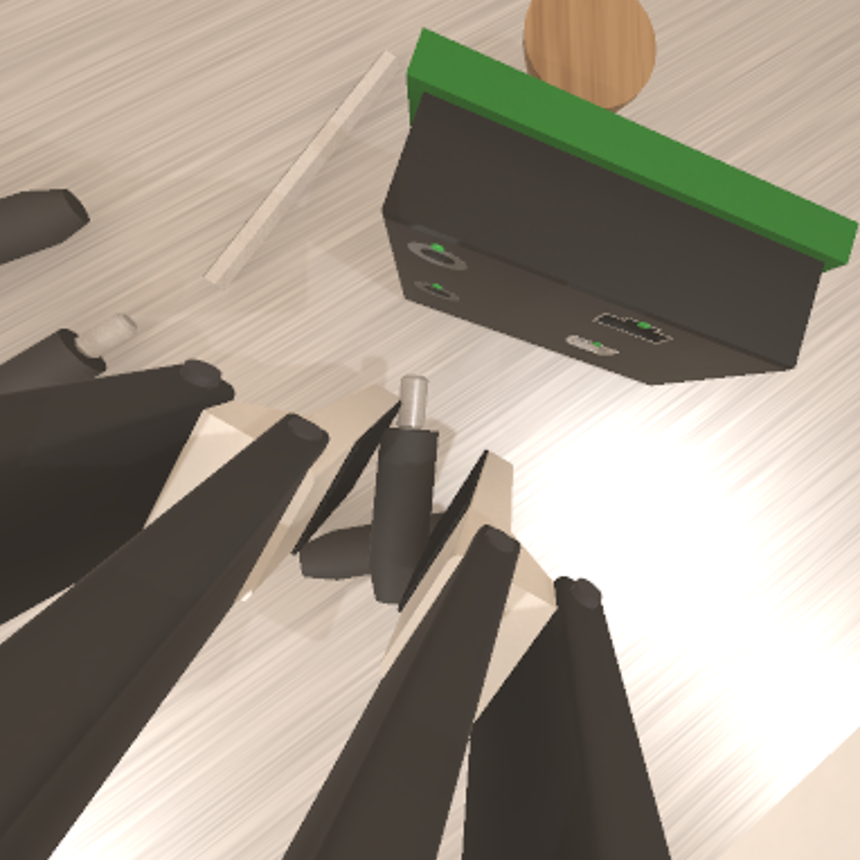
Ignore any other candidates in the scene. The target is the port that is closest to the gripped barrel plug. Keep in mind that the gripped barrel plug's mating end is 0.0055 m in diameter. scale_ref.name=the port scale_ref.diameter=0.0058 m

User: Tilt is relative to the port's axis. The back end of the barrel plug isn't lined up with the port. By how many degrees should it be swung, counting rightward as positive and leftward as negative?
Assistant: -13°
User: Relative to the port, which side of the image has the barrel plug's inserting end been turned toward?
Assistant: Left
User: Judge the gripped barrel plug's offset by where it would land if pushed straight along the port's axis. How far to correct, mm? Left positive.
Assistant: 1.3 mm
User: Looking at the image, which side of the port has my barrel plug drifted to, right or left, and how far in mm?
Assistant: Right, 1.3 mm
